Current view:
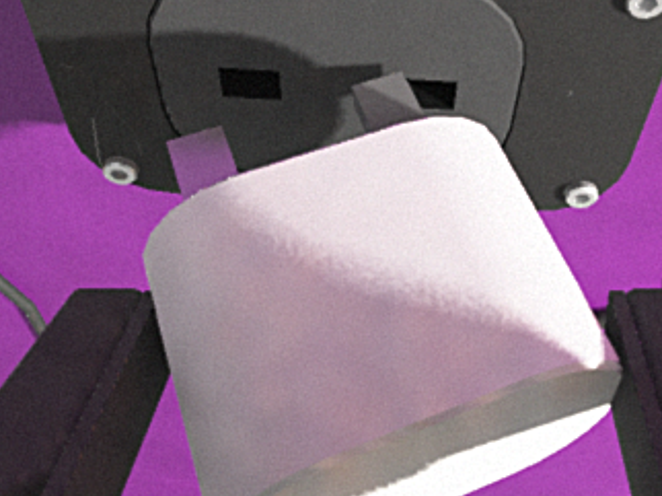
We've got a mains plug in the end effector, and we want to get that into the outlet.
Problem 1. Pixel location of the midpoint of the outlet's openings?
(339, 89)

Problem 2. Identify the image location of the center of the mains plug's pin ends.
(288, 113)

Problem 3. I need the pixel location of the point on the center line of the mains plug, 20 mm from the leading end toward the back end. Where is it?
(343, 249)

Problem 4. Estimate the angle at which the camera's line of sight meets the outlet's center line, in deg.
46

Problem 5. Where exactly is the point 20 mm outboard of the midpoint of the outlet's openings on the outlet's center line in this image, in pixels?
(325, 218)

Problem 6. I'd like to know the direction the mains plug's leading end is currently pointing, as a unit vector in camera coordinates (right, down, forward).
[-0.38, -0.75, 0.53]

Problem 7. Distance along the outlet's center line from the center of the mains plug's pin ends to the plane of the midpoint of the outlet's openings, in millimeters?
6.7 mm

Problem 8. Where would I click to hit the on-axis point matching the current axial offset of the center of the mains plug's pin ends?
(334, 129)

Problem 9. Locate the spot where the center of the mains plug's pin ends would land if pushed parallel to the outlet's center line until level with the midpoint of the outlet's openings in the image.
(294, 73)

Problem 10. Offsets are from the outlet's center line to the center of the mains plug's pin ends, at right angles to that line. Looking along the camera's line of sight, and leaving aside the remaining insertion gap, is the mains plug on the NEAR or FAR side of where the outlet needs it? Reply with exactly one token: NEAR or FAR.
NEAR

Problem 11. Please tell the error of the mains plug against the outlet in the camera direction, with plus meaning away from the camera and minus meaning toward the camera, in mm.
-1.7 mm

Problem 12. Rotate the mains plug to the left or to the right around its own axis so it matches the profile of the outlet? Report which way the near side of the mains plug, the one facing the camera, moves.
Right

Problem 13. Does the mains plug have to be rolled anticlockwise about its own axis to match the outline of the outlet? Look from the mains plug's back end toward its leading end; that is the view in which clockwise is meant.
No

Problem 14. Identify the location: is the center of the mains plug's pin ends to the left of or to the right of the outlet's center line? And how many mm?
5.6 mm left

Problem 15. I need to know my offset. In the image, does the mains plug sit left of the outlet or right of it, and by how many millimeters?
Left of it, 5.6 mm
